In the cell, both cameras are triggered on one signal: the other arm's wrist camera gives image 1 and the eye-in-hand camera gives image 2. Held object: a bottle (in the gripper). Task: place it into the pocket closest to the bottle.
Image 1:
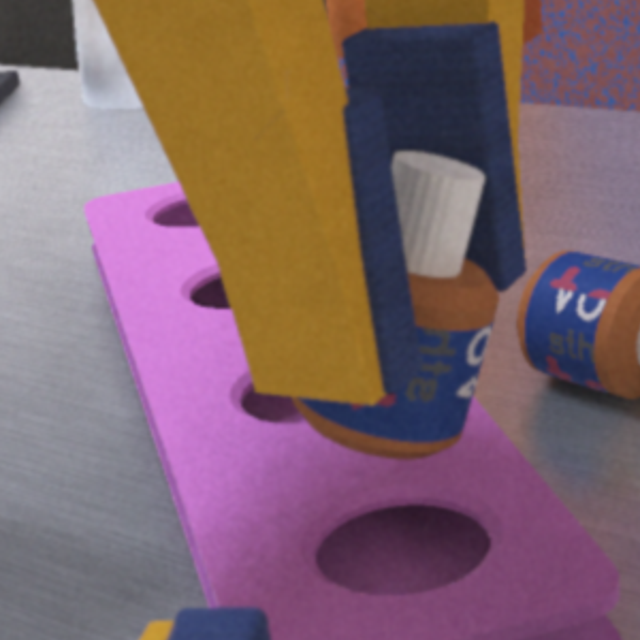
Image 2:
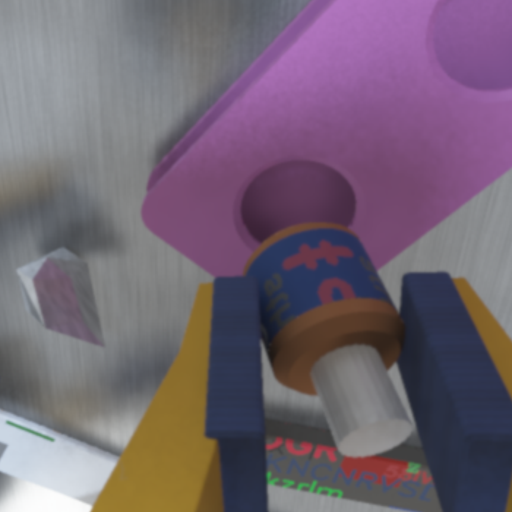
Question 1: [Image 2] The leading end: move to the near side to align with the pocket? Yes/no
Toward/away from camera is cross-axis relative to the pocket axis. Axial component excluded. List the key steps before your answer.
Image 2: leading end at (298, 257), pocket at (298, 213)
Image 1: leading end at (373, 426), pocket at (401, 536)
Let g be the gap along the axis, d the offset away from image 2's camera, and s the offset to the right in image 2
s ≈ -1.1 mm
In image 2 it looks 7.9 mm out along the axis: 0.54 g + 0.84 d + 0.01 s = 7.9
In image 1 it looks 14.1 mm out along the axis: 0.84 g - 0.23 d + 0.49 s = 14.1
Solving: g = 17.0 mm, d = -1.5 mm
Answer: No
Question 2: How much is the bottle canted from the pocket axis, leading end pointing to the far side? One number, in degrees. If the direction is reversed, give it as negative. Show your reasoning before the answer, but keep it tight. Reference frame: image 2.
Leading end at (298, 257)
30 mm back along its center line: (363, 410)
If it were straight, that would be at (316, 384)
The difference has a component of 39.5 px to the far side
At about 4.91 px/mm, that's 39.5 / 4.91 = 8.0 mm
Its back end leans asin(8.0 / 30) = 15° that way, so its leading end points to the near side
Answer: -15
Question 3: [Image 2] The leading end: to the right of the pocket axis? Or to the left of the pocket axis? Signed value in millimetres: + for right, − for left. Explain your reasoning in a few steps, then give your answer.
Leading end at (298, 257), pocket at (298, 213)
Gap along the axis ≈ 16.9 mm
Pushed straight in, it lands at (291, 207)
Its miss has a component of 5.6 px left
Scale that way ≈ 5.0 px/mm
Offset = 5.6 / 5.0 = 1.1 mm
Answer: -1.1
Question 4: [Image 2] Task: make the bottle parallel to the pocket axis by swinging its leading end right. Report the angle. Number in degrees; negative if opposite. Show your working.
Leading end at (298, 257)
30 mm back along its center line: (363, 410)
If it were straight, that would be at (316, 384)
The difference has a component of 44.1 px right
At about 7.11 px/mm, that's 44.1 / 7.11 = 6.2 mm
Its back end leans asin(6.2 / 30) = 12° that way, so its leading end points left
Answer: 12
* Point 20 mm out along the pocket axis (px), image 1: (386, 402)
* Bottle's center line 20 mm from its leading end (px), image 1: (411, 279)
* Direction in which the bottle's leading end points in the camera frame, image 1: [-0.23, 0.91, 0.35]
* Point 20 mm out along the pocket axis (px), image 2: (307, 274)
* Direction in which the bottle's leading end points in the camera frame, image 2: [-0.16, -0.66, 0.73]
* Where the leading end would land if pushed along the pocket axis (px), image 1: (387, 539)
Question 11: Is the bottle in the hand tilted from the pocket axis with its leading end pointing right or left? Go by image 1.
Left
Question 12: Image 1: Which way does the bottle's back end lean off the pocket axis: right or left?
Right
